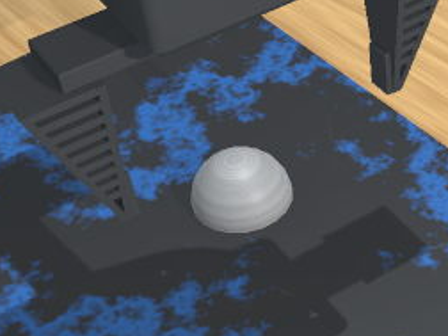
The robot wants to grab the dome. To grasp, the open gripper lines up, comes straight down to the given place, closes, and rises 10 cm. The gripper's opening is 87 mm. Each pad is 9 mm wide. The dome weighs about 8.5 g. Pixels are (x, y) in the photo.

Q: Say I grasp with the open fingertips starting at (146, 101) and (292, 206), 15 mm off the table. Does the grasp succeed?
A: No.
